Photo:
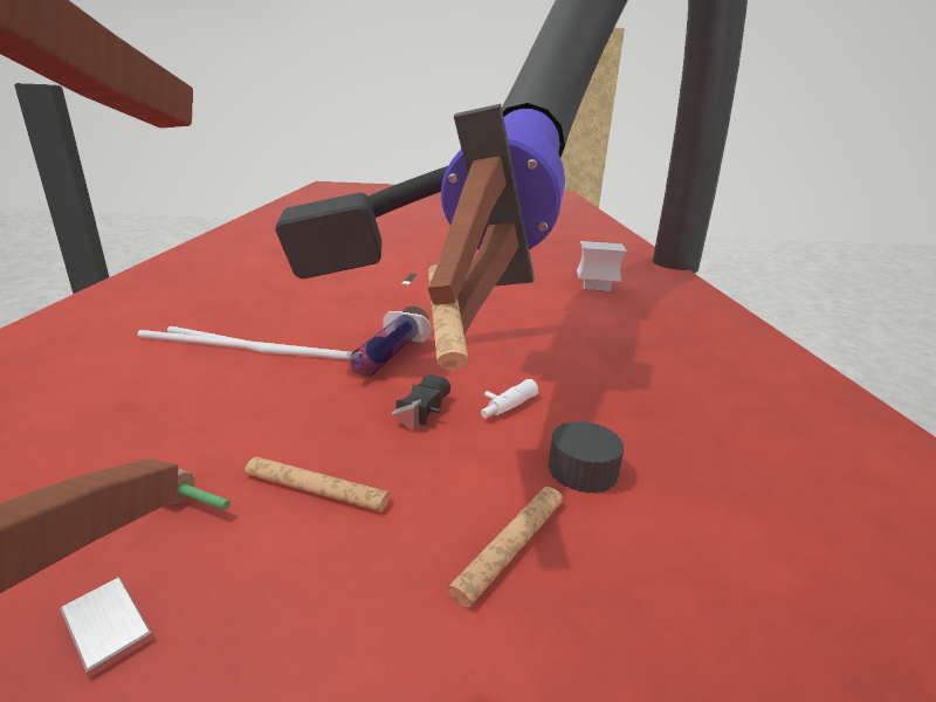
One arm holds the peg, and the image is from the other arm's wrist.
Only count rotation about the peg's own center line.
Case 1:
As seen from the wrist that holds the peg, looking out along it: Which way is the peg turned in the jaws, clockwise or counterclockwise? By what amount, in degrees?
17 degrees counterclockwise
